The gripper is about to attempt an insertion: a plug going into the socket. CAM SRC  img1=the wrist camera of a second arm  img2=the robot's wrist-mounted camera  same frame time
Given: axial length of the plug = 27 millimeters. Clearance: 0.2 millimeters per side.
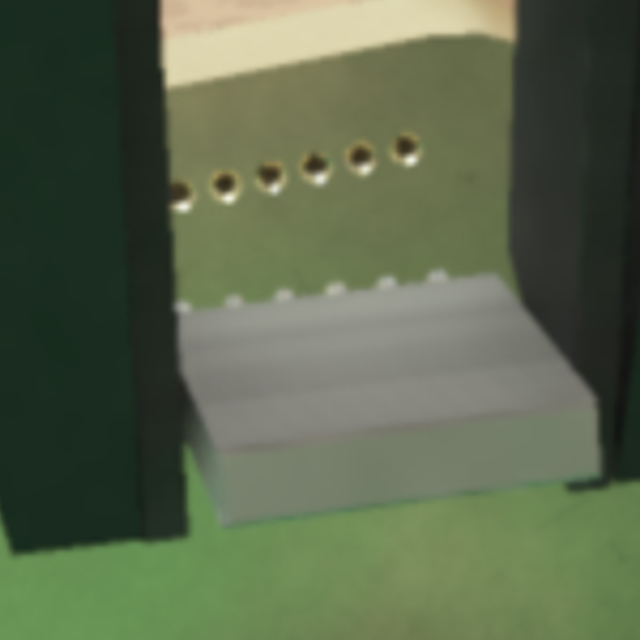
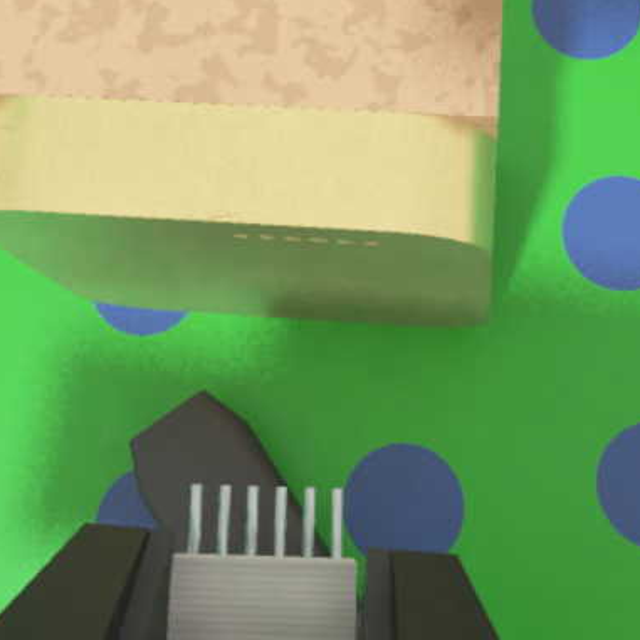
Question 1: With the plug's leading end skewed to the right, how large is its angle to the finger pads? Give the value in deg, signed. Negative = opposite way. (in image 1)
-3

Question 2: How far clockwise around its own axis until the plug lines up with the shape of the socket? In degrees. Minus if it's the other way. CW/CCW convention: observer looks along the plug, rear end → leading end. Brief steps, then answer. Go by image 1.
Across its leading end, its midline runs from (174, 312) to (444, 279)
Matched to the socket, that would run from (176, 326) to (442, 265)
So it's rolled about 6° clockwise
So: -6

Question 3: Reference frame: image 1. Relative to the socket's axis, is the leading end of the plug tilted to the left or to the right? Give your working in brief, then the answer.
Leading end at (310, 295)
20 mm back along its center line: (382, 415)
If it were straight, that would be at (359, 425)
The difference has a component of 25.3 px to the right
At about 22.92 px/mm, that's 25.3 / 22.92 = 1.1 mm
Its rear end leans asin(1.1 / 20) = 3° that way, so its leading end points to the left
So: left

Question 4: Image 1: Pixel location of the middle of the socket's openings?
(293, 171)

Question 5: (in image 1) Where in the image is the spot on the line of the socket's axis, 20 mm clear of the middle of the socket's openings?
(334, 272)

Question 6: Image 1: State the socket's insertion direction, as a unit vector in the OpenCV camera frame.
[-0.19, -0.21, 0.96]

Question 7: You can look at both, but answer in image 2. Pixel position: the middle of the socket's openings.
(304, 239)

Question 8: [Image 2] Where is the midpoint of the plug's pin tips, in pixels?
(267, 486)

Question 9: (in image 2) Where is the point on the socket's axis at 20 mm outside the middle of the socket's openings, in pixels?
(286, 456)

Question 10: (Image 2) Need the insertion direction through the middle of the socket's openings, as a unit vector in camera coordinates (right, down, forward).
[0.08, -0.94, 0.33]

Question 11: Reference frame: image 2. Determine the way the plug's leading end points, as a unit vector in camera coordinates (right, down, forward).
[0.03, -0.94, 0.35]

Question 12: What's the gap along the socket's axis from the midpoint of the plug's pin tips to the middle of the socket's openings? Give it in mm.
22.7 mm

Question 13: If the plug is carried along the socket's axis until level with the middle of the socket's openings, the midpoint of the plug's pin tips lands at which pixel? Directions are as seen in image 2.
(289, 238)

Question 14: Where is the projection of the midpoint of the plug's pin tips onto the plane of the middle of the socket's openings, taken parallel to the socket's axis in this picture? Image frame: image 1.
(267, 178)

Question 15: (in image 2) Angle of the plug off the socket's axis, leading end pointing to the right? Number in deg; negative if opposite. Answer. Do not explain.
-3
